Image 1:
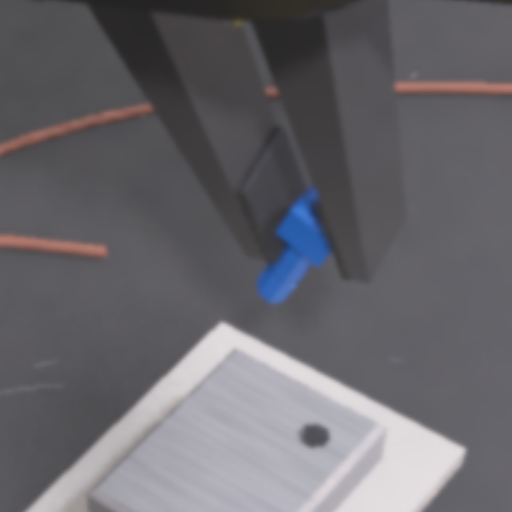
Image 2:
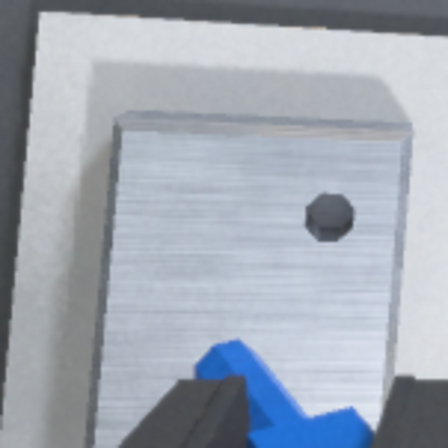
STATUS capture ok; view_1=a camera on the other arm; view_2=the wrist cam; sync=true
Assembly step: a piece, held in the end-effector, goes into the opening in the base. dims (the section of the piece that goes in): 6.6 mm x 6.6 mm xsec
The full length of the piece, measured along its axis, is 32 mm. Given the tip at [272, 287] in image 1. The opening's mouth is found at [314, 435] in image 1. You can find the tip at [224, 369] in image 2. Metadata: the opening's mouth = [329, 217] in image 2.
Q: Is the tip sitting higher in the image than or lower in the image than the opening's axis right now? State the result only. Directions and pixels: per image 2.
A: Lower
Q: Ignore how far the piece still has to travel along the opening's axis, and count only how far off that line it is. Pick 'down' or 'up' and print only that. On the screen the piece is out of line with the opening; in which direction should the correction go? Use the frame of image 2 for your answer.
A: up
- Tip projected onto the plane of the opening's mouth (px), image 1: [262, 440]
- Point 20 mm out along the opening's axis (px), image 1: [320, 372]
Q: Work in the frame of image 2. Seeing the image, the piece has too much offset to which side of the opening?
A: The left
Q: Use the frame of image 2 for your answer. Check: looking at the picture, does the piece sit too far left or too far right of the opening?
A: Too far left
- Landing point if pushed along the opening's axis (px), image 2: [265, 270]
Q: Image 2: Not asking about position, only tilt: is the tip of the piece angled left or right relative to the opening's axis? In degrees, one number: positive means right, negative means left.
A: -24
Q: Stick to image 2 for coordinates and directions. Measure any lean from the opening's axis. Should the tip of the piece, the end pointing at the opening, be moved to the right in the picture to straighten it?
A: Yes
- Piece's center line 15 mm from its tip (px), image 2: [270, 431]
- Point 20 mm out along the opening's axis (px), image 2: [322, 247]
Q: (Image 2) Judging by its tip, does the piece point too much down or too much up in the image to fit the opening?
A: up
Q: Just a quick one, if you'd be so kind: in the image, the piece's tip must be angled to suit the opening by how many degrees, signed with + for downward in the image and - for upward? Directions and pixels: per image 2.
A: +9°
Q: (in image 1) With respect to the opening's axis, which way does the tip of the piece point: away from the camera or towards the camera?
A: Away
